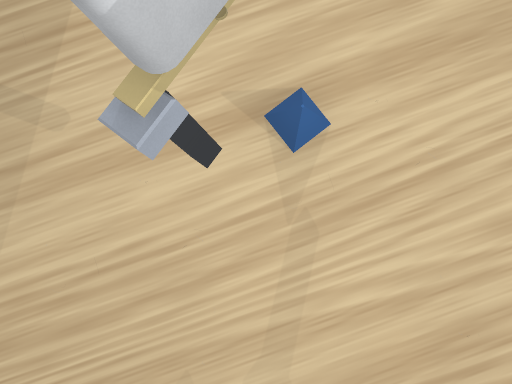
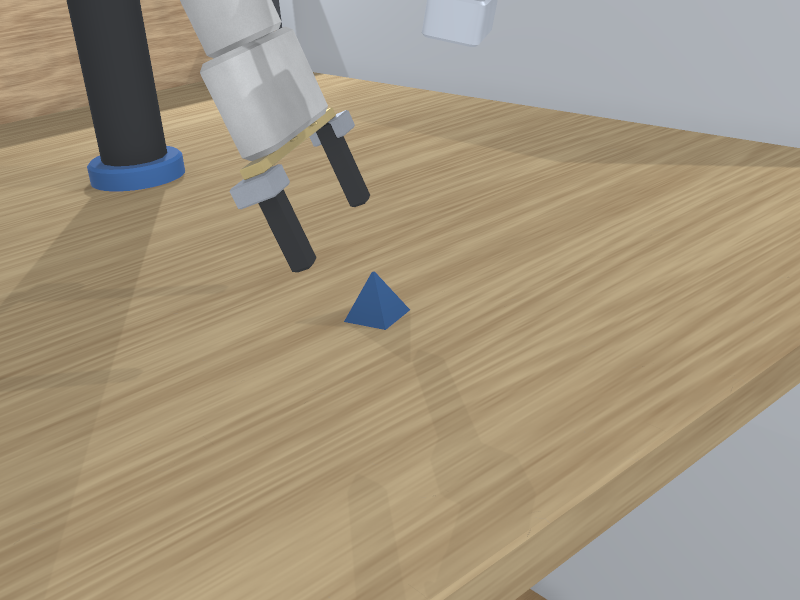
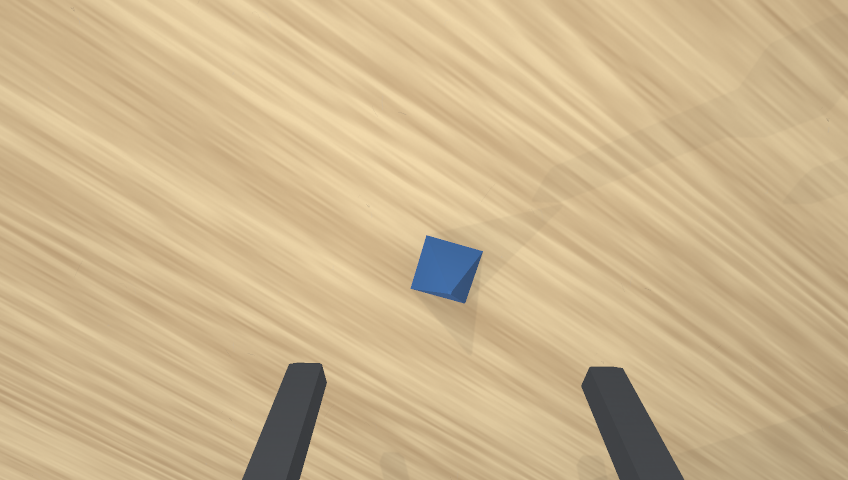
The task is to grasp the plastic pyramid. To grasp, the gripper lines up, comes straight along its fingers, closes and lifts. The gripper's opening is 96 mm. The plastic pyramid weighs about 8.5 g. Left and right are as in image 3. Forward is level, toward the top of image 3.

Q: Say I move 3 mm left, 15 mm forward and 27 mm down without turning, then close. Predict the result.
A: The fingers miss it, and close on air.

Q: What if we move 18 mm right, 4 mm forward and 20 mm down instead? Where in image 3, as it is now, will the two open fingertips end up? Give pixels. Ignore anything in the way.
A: (380, 332) and (604, 335)

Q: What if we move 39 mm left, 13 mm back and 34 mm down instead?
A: (268, 349) and (466, 351)

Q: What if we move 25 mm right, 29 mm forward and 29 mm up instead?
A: (380, 340) and (741, 344)

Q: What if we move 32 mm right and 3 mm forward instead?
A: (410, 363) and (670, 366)

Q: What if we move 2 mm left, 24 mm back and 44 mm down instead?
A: (350, 357) and (536, 359)

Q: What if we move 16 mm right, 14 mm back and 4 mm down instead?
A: (370, 394) and (615, 398)

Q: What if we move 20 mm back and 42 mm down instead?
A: (353, 353) and (541, 356)

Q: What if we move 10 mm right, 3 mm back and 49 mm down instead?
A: (374, 315) and (559, 317)
